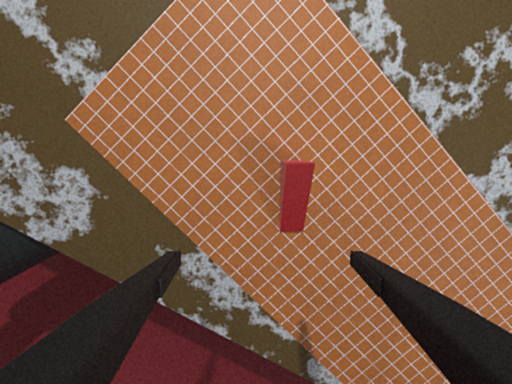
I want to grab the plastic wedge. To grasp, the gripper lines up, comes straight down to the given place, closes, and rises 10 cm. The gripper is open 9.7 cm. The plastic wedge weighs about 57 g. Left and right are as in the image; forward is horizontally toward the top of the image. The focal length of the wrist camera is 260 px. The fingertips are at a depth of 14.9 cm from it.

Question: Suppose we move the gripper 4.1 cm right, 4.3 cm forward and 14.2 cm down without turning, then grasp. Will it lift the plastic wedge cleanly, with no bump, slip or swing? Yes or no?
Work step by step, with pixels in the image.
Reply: Open fingertips: (251, 165) and (339, 166)
Their height above the table: 2.1 cm
Way in: clear.
The fingers overlap it by 2.7 cm from their tips.
Width at the pads: 2.7 cm
Once gripped, the pads press on it head-on.
Weight: about 57 g
Center of mass: (294, 188), 2.5 cm horizontally from the middle of where it's gripped
The pads can hold that.
Answer: Yes

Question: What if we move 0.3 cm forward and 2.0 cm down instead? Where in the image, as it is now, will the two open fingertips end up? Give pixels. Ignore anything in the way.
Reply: (189, 240) and (338, 240)

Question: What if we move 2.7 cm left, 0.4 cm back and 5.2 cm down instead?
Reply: (163, 234) and (289, 235)

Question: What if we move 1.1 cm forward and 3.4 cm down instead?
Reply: (193, 221) and (332, 222)

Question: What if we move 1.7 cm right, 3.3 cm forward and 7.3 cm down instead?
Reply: (223, 183) and (339, 183)

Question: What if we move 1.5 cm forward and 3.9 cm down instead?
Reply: (194, 215) and (330, 215)

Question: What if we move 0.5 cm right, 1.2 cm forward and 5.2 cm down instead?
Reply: (204, 214) and (331, 214)

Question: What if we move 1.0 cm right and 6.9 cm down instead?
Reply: (215, 223) and (330, 223)

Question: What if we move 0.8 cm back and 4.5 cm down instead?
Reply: (197, 242) and (326, 242)
